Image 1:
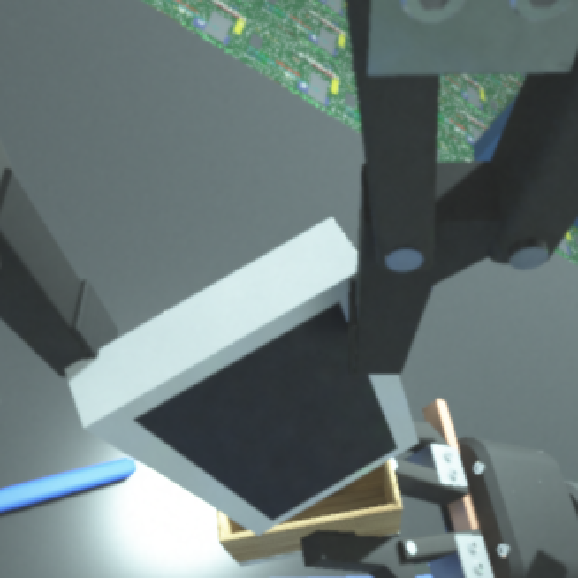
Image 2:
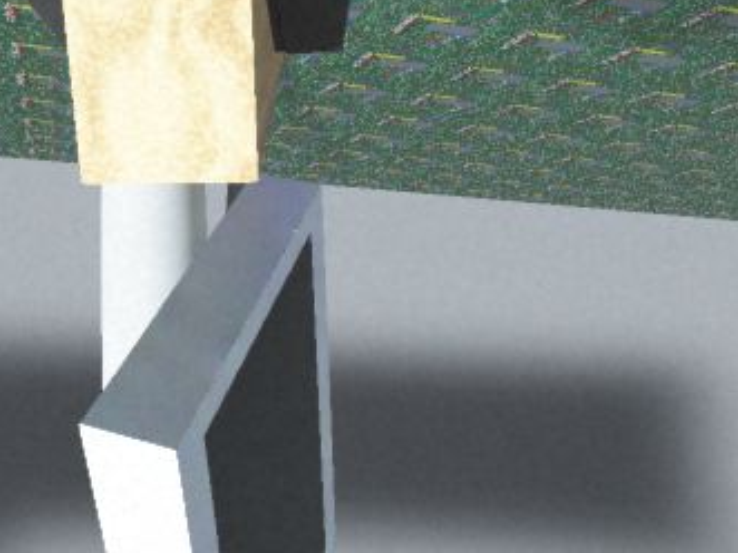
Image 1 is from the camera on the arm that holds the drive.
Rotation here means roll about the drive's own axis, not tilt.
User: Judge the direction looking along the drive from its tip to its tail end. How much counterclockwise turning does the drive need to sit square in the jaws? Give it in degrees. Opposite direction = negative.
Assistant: 27.3

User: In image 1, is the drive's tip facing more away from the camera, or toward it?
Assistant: away

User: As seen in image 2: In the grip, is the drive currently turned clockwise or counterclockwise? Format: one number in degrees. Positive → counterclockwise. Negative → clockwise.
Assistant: -27.3

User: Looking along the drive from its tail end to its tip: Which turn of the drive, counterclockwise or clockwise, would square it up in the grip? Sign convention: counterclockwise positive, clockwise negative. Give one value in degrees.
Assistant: -27.3
